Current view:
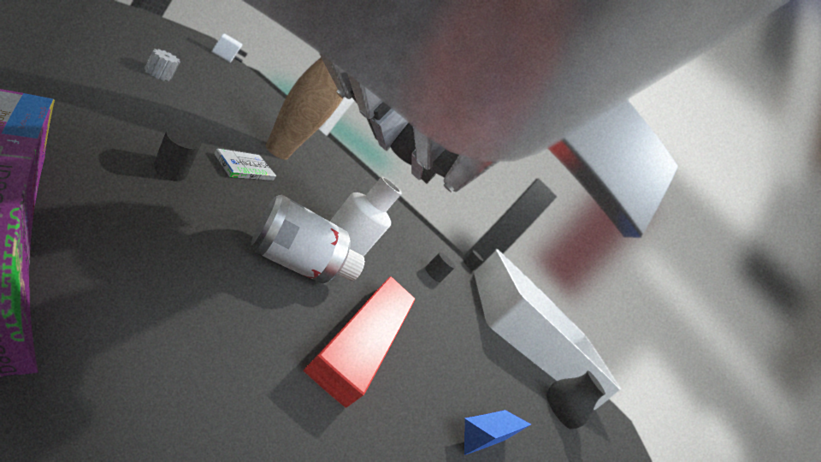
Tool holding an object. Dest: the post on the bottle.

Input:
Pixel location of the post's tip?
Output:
(391, 184)

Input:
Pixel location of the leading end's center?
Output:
(403, 155)

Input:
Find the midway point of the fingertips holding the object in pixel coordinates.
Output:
(410, 149)

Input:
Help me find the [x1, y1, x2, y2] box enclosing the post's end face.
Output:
[381, 176, 401, 193]

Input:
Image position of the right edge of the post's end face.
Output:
(401, 193)

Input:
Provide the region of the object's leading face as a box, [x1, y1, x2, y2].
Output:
[390, 144, 416, 166]

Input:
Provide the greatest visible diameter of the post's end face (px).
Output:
26 px

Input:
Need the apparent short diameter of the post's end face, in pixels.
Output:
5 px

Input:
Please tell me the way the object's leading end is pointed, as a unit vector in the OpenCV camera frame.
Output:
[-0.61, 0.66, 0.44]

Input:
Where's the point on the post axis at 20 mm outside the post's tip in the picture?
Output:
(413, 159)

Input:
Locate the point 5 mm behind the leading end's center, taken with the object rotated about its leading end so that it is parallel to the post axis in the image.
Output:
(409, 148)

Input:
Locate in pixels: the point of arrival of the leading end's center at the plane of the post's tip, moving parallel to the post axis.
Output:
(383, 178)

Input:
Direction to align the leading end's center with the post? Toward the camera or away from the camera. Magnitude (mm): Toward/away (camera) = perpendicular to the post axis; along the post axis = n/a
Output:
Unclear from this view: somewhere between 2.0 mm toward and 11.0 mm away. A closer look or another angle would help.

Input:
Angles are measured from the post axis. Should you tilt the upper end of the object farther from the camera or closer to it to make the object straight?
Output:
farther

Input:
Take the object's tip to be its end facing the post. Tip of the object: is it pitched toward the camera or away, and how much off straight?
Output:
Away, 11.0°
